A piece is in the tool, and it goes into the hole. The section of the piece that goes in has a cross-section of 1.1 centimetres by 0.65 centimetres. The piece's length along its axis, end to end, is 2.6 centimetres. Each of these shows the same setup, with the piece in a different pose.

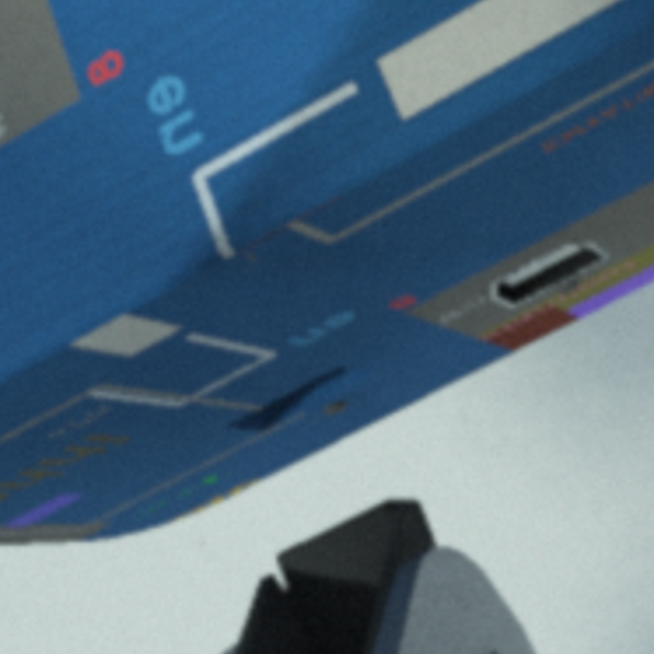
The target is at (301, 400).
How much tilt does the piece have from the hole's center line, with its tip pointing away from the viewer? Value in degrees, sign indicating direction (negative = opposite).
0.0
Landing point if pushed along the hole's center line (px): (301, 400)
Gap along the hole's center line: 11 mm

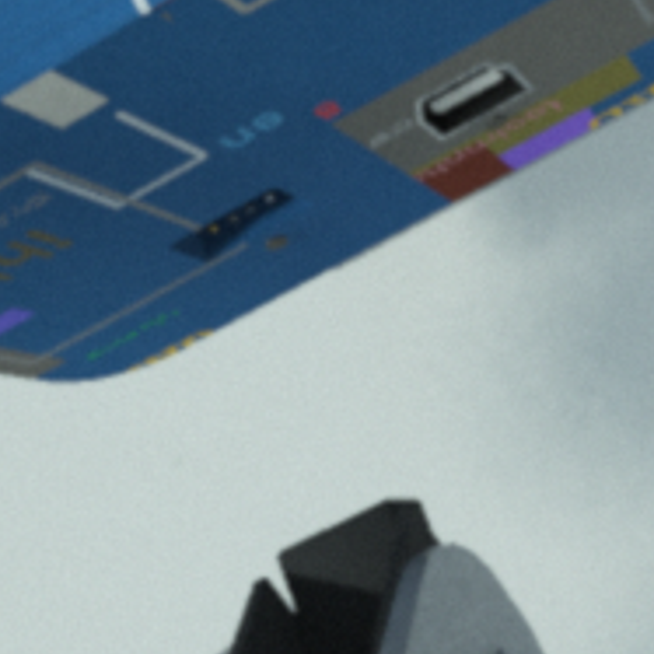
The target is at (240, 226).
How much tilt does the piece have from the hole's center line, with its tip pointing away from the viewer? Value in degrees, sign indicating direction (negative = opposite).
0.0
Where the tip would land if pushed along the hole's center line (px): (240, 226)
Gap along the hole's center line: 28 mm

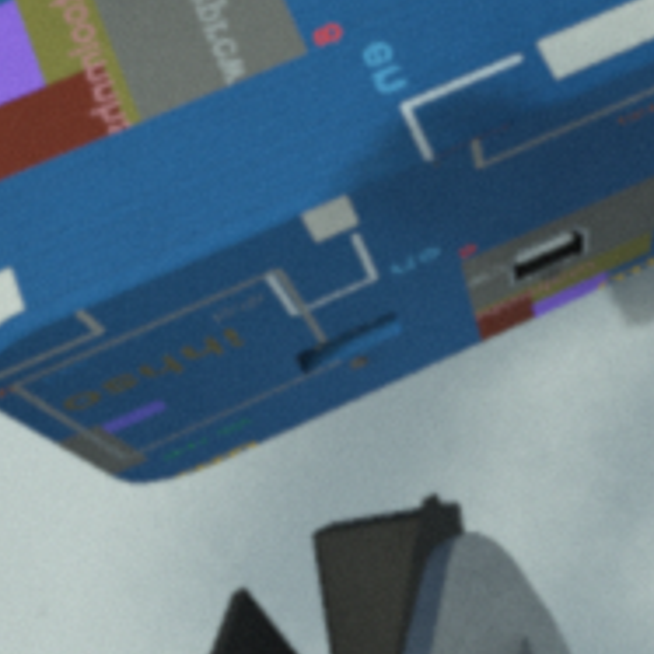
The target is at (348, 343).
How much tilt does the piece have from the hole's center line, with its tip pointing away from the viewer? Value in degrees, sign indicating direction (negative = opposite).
-17.0
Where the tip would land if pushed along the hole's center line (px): (278, 255)
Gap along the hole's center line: 25 mm

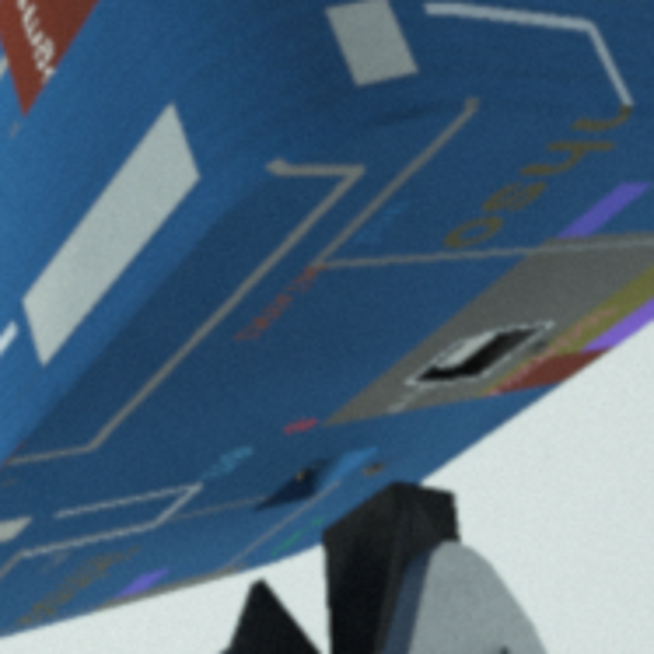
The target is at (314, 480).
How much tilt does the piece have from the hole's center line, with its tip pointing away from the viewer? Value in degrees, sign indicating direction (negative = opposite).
13.0
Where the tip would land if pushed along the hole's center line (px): (367, 456)
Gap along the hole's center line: 5 mm

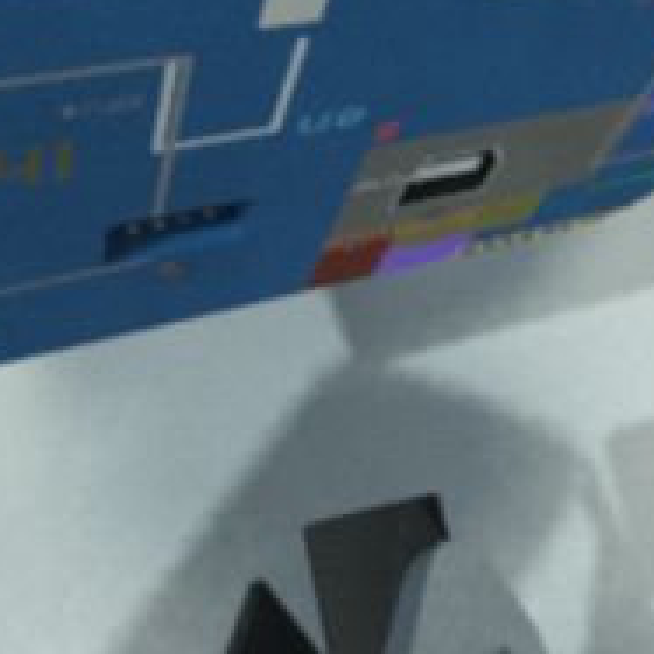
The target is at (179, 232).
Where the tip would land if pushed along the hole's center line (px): (278, 257)
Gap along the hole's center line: 24 mm

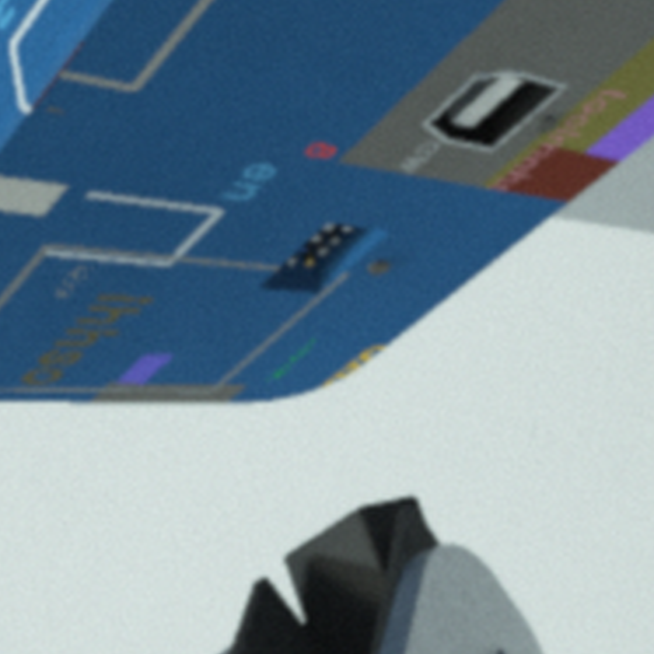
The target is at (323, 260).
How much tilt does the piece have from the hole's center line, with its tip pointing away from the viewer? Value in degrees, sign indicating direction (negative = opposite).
-4.8
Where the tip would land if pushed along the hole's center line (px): (283, 274)
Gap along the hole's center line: 23 mm

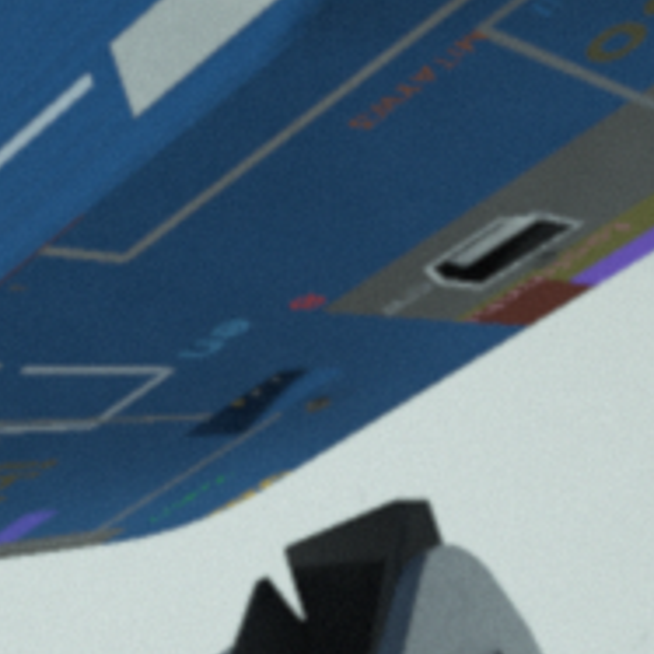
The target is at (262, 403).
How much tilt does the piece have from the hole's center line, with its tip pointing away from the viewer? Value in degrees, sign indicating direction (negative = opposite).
-2.3
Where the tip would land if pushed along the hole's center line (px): (319, 418)
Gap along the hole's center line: 9 mm

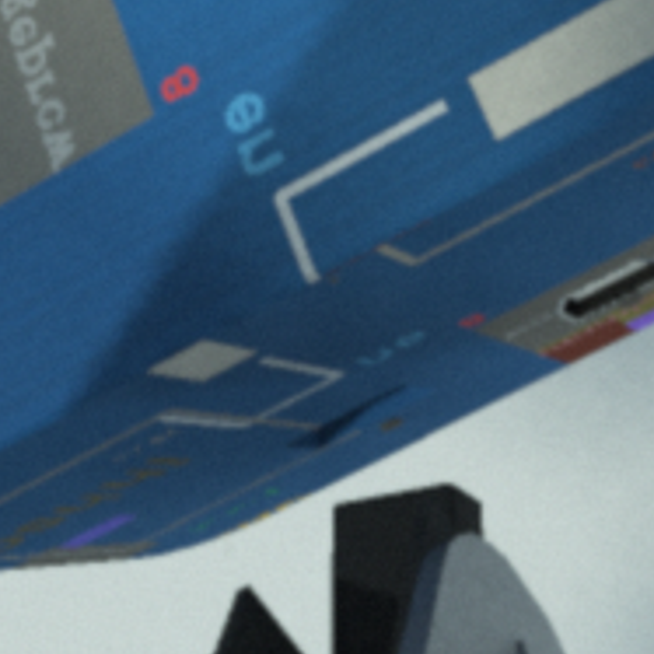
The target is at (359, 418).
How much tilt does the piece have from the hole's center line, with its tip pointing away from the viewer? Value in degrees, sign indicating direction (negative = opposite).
9.3
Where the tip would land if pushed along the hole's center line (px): (376, 420)
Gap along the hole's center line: 7 mm
